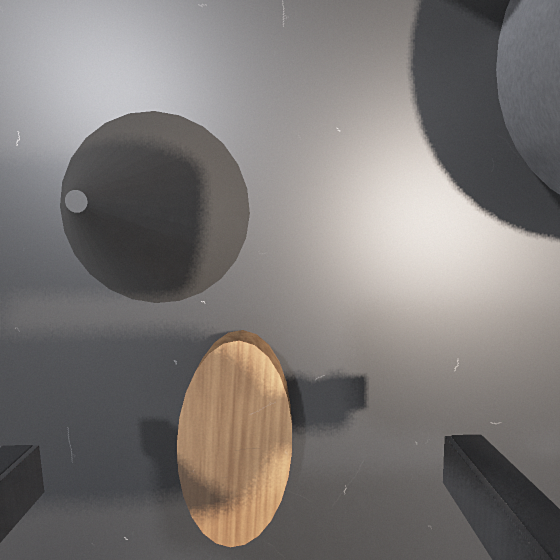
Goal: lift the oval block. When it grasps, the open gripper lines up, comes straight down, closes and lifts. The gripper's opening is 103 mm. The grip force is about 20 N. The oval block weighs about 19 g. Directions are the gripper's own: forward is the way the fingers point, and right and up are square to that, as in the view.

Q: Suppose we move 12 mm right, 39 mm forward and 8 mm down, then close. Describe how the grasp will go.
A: It's held firmly, and lifts cleanly.

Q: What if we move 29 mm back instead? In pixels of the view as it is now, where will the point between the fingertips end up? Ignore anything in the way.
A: (230, 556)

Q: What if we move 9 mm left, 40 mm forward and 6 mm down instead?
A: (229, 411)

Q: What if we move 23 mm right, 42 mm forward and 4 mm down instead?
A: (316, 402)

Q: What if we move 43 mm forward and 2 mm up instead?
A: (253, 387)

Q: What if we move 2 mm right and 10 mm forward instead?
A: (253, 442)

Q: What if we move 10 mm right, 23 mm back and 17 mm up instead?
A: (279, 450)
